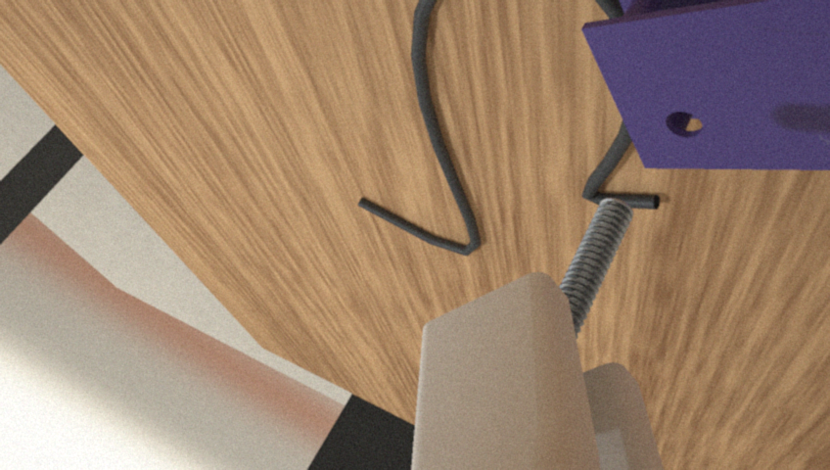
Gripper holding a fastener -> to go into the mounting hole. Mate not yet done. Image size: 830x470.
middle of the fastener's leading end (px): [617, 208]
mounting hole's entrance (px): [683, 124]
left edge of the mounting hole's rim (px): [666, 118]
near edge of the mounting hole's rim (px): [689, 113]
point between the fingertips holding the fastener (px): [534, 359]
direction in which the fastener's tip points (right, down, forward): [0.48, -0.78, 0.40]
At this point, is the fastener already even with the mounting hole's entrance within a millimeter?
no
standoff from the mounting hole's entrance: 24.3 mm
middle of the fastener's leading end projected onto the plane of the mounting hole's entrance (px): [665, 106]
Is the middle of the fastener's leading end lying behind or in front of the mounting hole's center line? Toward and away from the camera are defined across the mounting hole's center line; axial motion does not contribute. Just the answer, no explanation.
in front
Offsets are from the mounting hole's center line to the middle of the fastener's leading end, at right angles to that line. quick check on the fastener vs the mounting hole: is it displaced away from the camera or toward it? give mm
toward the camera, 2.9 mm
